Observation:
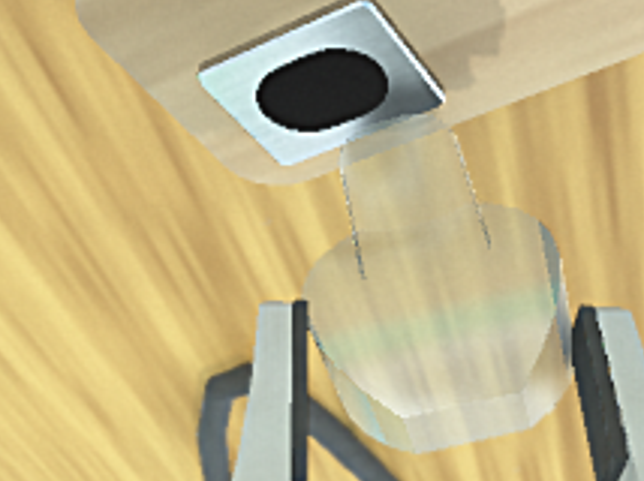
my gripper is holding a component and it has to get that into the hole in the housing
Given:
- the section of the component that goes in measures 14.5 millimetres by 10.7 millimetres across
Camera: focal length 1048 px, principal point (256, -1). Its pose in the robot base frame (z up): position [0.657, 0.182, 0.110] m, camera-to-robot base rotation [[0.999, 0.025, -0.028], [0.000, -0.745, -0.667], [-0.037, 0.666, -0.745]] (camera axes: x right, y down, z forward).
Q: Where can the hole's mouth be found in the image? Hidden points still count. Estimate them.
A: (321, 91)
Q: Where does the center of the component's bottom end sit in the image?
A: (396, 148)
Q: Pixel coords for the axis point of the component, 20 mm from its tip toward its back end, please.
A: (431, 283)
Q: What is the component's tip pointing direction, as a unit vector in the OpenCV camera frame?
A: [-0.08, -0.61, 0.79]
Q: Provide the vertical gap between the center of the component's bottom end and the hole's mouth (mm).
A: 3.4
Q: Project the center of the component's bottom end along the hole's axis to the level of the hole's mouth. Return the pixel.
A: (394, 127)
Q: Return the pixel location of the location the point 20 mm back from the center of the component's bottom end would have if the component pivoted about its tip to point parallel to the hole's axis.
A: (408, 292)
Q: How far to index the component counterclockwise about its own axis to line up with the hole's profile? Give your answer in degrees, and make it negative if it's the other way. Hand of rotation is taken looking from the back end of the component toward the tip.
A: 17
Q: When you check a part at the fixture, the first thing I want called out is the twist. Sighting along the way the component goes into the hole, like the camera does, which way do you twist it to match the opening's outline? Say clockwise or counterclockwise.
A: counterclockwise
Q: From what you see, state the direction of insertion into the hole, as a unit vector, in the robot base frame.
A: [0.00, 0.00, -1.00]
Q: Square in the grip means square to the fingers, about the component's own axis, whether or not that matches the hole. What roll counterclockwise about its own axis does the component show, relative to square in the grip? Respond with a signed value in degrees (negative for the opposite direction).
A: 15
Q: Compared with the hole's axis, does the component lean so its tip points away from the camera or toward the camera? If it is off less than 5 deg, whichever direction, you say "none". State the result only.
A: none
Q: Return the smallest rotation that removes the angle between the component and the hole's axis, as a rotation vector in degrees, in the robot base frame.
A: [4, -7, 0]
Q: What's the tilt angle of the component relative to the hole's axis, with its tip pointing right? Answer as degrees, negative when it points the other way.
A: -7
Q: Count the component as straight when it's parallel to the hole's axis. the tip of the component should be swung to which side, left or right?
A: right
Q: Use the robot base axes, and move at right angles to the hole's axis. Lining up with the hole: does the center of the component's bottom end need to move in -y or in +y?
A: +y
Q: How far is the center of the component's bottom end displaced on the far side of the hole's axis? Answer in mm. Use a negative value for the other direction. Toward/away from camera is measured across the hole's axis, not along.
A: 6.9
